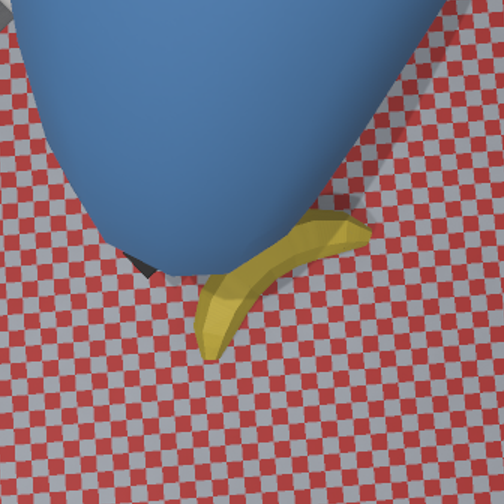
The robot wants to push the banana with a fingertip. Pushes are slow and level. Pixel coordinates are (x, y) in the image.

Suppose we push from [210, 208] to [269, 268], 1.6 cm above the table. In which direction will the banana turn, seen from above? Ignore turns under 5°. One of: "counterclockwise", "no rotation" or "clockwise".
no rotation
